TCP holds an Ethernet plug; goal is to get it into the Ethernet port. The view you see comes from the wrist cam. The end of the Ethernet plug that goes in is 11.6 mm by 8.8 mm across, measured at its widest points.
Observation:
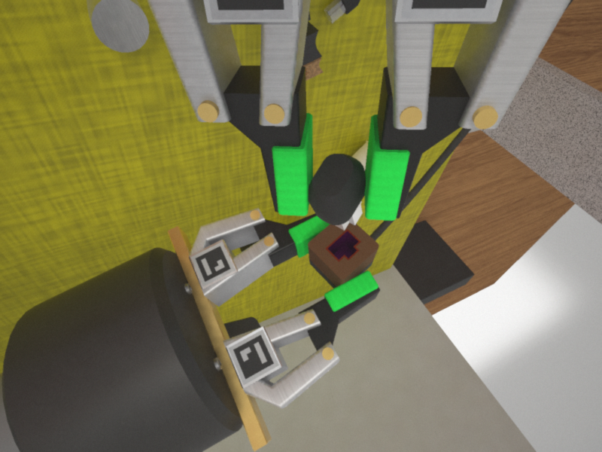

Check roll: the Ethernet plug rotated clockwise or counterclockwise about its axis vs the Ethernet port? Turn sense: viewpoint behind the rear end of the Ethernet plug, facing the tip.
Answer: counterclockwise

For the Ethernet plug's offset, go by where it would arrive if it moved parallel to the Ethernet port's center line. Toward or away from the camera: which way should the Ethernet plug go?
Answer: Toward the camera

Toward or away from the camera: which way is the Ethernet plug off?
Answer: Away from the camera

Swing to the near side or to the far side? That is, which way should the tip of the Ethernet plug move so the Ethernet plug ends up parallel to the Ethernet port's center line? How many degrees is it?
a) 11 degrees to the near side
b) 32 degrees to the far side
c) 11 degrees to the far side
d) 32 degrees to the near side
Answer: a

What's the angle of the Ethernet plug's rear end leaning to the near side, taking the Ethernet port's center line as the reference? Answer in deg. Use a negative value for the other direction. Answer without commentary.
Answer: +11
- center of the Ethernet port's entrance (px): (343, 245)
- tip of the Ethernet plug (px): (344, 212)
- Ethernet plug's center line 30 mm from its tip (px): (333, 178)
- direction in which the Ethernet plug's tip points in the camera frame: [0.21, 0.26, 0.94]
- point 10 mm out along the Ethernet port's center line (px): (344, 235)
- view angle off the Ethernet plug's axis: 18 degrees
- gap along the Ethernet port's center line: 29 mm
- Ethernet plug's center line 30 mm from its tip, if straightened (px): (351, 161)
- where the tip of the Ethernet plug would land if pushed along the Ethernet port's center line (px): (340, 242)
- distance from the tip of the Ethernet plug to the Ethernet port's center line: 1 mm
